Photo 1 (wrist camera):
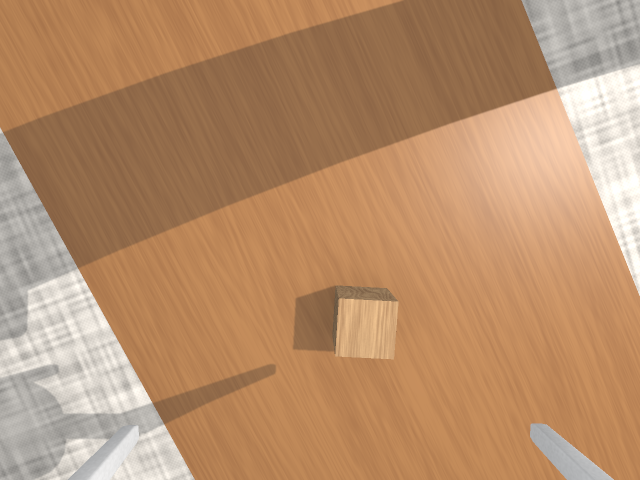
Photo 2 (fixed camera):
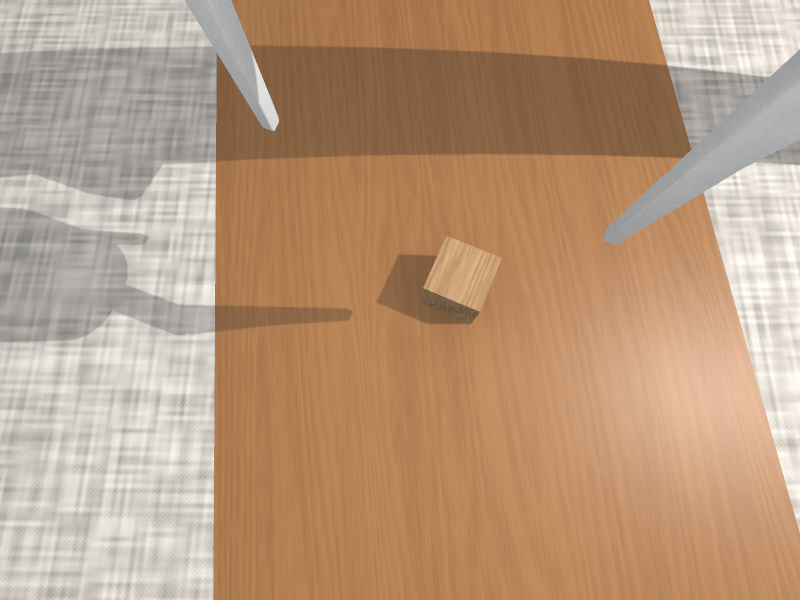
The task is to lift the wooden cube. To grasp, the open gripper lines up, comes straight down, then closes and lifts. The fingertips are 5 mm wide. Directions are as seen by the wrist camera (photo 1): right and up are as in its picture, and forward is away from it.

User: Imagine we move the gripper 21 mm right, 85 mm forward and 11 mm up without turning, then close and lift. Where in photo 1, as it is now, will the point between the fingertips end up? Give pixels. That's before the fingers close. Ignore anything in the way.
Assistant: (370, 323)

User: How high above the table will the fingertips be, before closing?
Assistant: 26 mm

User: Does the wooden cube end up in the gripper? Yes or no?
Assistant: Yes

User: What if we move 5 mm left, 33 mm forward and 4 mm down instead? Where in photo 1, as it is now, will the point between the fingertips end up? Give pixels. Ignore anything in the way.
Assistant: (319, 395)

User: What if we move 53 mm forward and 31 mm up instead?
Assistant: (330, 293)

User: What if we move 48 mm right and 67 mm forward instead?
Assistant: (433, 356)
